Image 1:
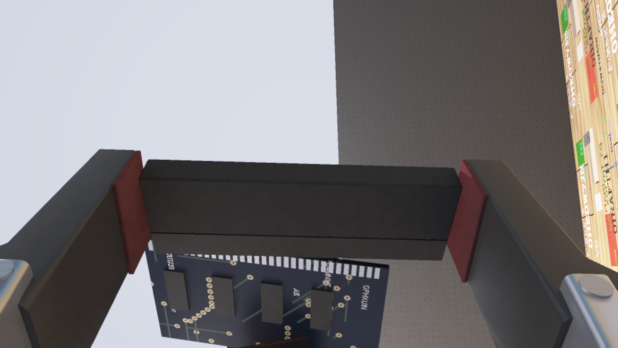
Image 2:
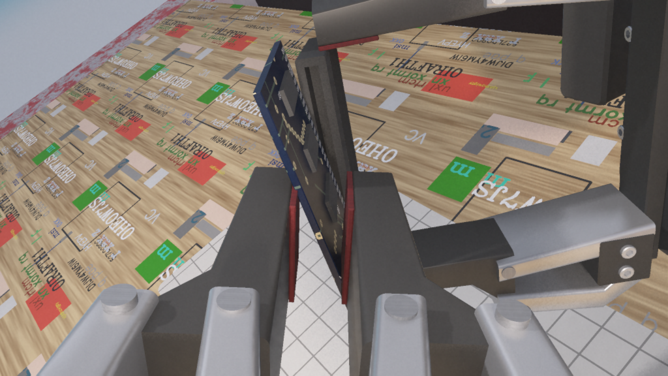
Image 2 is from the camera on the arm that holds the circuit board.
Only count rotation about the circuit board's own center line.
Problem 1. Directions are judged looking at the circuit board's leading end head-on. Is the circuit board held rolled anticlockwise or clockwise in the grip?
Clockwise
